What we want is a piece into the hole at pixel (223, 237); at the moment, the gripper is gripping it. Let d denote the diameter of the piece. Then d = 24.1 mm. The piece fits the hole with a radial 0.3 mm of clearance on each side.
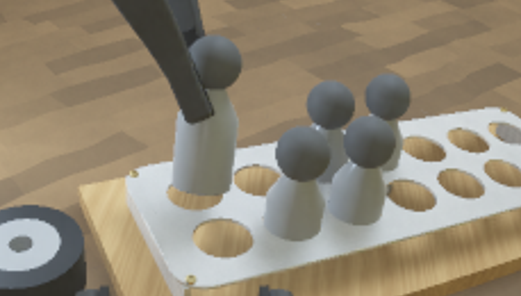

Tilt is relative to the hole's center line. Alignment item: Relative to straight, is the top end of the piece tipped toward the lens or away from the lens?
The top end is tipped 17° away from the lens.
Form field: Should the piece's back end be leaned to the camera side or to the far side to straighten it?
The back end should be leaned 17° to the camera side.
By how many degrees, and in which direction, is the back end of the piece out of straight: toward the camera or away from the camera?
17°, away from the camera
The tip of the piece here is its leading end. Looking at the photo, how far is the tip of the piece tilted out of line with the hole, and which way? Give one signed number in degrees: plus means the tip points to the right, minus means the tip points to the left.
-2°
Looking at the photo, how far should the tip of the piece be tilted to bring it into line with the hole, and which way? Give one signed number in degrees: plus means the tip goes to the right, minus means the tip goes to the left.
2°
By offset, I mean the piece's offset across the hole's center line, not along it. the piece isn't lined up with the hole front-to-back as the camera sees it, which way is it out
back, away from the camera
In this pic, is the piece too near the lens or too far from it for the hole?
Too far
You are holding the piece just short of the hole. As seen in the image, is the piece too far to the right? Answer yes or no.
No
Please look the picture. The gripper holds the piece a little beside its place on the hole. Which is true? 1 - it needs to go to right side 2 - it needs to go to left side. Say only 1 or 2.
1
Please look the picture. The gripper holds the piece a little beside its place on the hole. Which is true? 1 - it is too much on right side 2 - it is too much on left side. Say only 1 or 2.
2
